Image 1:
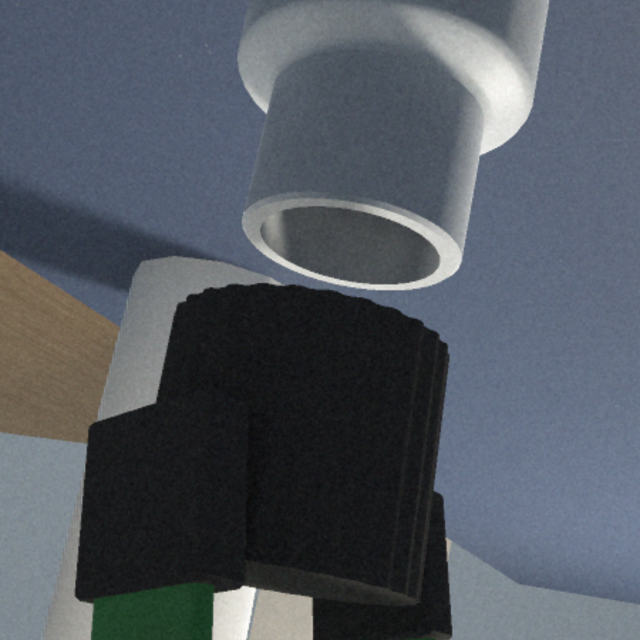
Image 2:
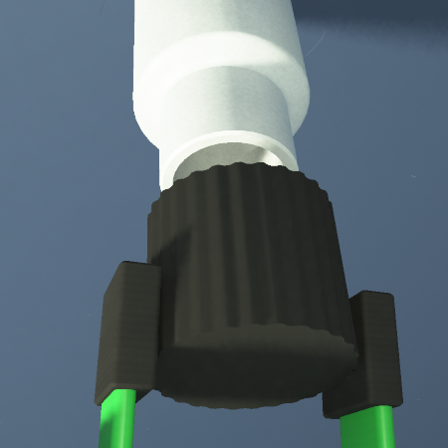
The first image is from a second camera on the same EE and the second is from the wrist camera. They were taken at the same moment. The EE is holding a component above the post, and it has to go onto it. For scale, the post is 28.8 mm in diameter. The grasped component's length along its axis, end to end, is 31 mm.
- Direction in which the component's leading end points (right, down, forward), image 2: [-0.07, -0.83, 0.55]
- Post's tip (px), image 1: (349, 248)
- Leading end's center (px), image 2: (240, 222)
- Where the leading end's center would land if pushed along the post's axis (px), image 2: (235, 173)
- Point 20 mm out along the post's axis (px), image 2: (237, 262)
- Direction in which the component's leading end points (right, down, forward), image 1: [0.16, -0.95, 0.28]
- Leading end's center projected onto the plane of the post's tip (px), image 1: (329, 250)
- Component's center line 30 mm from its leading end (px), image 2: (252, 368)
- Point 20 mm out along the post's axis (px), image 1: (319, 395)
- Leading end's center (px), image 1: (310, 339)
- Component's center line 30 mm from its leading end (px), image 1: (271, 574)
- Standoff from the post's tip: 12.6 mm
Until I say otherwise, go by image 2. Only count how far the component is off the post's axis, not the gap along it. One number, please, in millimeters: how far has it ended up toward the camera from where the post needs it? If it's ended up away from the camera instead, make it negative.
+2.8 mm
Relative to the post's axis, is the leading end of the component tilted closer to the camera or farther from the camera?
Closer
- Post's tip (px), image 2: (230, 183)
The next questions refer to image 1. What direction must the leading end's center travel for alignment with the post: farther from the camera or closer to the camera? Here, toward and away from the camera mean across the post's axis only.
Closer
